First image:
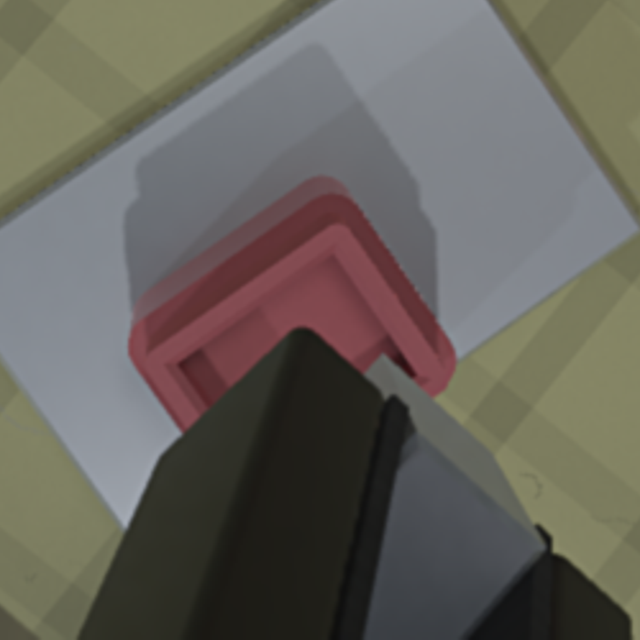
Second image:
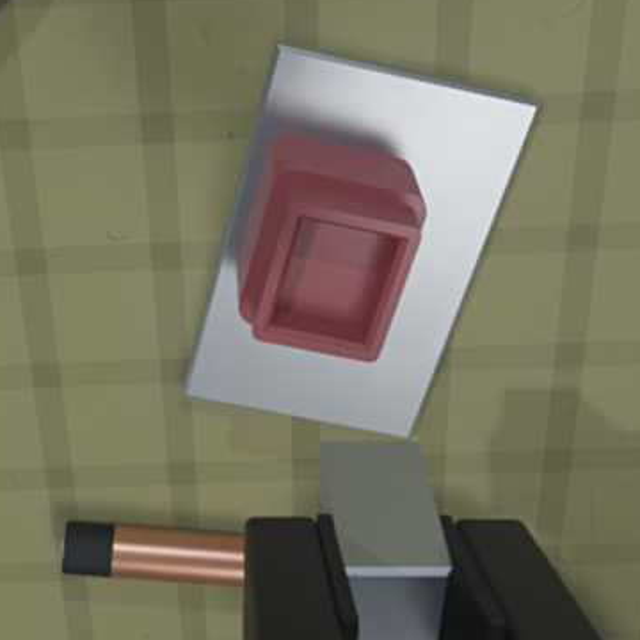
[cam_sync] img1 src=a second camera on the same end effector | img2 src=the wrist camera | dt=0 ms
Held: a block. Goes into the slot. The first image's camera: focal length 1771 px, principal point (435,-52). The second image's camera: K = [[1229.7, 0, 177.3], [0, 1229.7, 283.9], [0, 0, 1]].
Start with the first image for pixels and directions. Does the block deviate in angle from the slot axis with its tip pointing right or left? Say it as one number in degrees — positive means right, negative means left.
0.4
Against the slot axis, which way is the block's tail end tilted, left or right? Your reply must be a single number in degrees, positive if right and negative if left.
-0.4
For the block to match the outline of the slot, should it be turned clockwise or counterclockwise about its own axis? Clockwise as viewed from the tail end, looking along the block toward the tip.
clockwise
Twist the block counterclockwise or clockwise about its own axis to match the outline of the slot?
clockwise
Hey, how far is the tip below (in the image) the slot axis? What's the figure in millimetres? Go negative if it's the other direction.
-2.7
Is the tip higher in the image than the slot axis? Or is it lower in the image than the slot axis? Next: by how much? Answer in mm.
higher, 2.7 mm
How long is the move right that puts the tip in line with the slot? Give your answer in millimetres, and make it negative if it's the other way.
-2.8
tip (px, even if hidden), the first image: (368,476)
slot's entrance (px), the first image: (298,371)
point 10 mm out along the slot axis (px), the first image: (304,397)
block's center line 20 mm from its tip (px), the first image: (396,564)
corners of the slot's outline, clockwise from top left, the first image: (176,366), (334,254), (418,377), (262,489)
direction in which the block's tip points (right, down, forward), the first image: [-0.13, 0.00, 0.99]
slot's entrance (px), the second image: (335,286)
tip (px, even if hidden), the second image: (364,487)
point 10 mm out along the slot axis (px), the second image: (341,319)
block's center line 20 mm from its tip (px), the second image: (386,601)
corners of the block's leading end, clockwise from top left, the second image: (325,441), (411,441), (401,531), (319,531)
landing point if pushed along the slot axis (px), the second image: (332,307)
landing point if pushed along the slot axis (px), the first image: (325,344)
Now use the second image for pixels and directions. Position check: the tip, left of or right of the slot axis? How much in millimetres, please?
left, 1.0 mm
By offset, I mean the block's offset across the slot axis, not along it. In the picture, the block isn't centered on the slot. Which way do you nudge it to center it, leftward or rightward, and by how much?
Rightward, 1.0 mm
